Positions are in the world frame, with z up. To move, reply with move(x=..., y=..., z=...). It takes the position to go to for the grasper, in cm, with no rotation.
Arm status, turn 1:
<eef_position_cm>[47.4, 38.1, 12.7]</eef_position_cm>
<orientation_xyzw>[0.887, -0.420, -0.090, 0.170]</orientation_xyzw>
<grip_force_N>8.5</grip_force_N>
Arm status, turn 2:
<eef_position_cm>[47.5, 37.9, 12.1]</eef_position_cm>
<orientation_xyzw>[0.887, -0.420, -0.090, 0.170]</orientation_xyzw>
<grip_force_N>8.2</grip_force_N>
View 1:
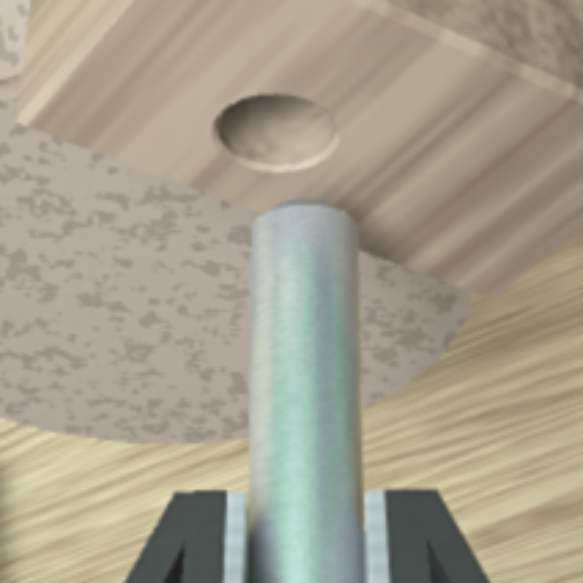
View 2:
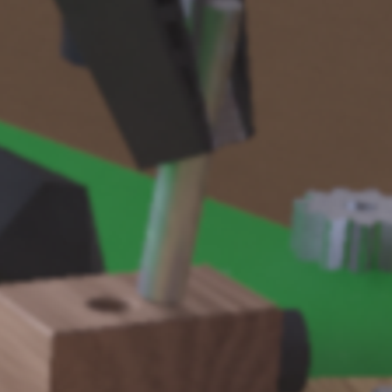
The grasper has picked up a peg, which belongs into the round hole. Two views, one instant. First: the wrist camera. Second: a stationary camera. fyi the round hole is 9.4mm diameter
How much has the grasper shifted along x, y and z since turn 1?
[0.1, -0.2, -0.6]
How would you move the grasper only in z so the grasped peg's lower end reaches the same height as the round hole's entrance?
move(x=47.5, y=37.9, z=11.9)
